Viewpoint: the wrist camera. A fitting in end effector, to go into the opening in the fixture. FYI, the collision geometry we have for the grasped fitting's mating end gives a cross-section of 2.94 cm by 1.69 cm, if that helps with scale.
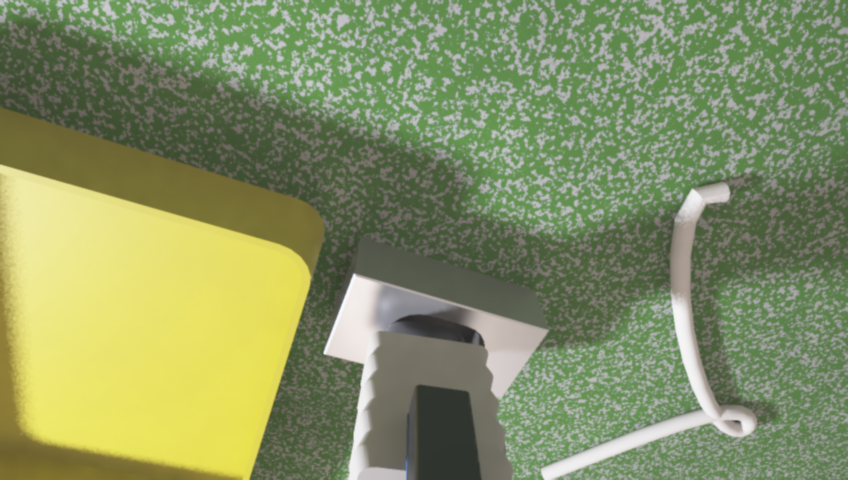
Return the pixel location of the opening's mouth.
(435, 344)
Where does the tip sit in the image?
(423, 342)
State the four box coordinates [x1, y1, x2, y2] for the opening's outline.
[387, 316, 481, 370]
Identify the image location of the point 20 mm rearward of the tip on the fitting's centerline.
(424, 384)
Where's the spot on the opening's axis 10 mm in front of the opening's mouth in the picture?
(436, 366)
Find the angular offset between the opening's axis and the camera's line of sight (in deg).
45°
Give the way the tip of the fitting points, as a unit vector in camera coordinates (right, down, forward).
[-0.02, -0.44, 0.90]
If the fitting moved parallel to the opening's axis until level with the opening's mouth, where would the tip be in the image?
(423, 340)
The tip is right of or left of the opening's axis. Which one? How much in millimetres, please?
Left, 4.2 mm
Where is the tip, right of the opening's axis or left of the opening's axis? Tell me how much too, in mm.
Left, 4.2 mm
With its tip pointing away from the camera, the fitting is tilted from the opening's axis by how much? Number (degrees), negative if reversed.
6
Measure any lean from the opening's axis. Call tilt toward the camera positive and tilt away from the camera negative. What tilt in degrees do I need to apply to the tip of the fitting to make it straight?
+6°
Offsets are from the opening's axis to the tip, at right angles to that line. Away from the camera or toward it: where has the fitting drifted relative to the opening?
Toward it
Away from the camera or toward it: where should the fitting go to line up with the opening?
Away from it
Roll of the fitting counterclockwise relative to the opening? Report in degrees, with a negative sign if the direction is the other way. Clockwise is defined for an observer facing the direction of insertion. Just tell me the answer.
10
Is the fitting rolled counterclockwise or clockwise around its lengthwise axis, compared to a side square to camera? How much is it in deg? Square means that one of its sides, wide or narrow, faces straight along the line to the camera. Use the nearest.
Clockwise, 12°
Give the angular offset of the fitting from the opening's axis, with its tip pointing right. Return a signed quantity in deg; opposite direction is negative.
0
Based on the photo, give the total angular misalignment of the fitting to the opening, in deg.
6°
